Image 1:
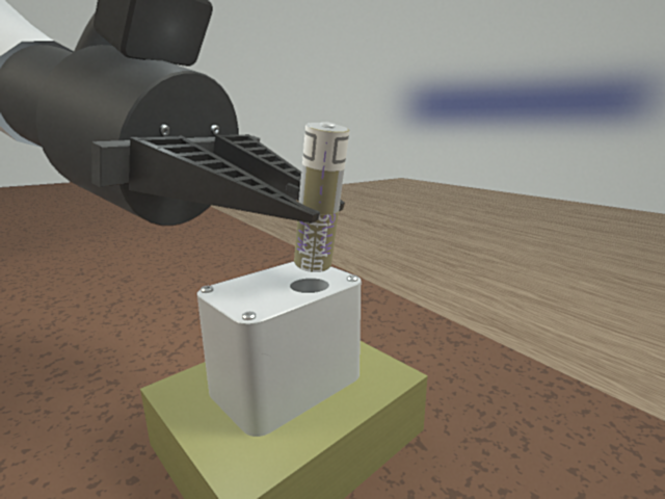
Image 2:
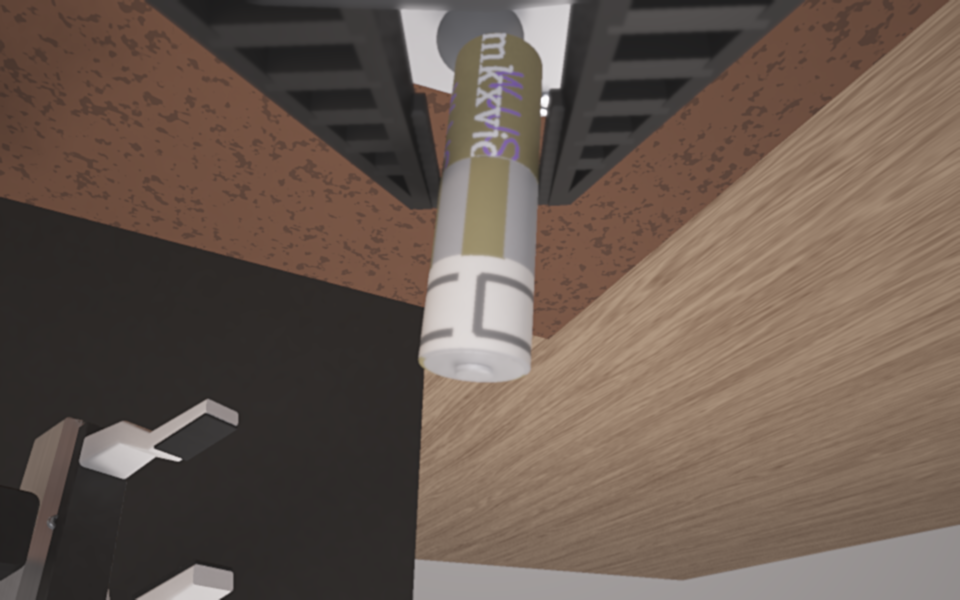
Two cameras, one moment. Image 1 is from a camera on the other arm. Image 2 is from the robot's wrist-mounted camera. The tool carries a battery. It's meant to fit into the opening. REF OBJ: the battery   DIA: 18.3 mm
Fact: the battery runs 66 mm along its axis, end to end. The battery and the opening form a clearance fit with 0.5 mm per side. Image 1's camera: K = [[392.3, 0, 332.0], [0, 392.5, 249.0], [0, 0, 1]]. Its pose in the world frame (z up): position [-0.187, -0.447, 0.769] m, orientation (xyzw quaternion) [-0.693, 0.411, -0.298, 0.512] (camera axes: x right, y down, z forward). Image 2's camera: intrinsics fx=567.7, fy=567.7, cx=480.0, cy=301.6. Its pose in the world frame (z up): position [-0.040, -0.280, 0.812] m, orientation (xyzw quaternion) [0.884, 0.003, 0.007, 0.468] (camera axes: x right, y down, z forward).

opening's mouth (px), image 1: (309, 285)
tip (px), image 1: (312, 263)
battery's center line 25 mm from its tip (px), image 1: (318, 216)
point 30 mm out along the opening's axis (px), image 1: (307, 225)
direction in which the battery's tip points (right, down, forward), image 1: [-0.12, 0.88, 0.45]
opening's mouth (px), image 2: (480, 41)
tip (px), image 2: (499, 68)
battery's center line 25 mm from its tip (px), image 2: (490, 166)
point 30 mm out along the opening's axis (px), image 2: (482, 132)
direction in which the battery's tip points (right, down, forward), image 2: [0.08, -0.92, 0.39]
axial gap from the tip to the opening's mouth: 10.0 mm
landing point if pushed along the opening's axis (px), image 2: (497, 40)
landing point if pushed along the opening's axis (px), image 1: (313, 282)

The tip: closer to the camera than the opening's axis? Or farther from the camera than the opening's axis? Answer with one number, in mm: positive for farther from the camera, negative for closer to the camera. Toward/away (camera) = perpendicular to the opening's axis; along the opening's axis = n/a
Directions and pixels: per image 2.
0.0

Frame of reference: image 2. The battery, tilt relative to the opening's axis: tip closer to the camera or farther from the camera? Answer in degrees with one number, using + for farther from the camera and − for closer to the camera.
-11

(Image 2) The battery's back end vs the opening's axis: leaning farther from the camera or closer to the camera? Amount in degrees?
11 degrees farther

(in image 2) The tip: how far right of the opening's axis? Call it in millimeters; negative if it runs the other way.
3.8

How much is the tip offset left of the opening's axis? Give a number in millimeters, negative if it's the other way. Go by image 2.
-3.8

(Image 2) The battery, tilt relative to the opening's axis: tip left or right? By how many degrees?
5 degrees right

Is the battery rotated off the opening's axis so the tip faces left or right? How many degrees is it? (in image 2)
5 degrees right

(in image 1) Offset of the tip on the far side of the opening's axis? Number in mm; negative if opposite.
3.3
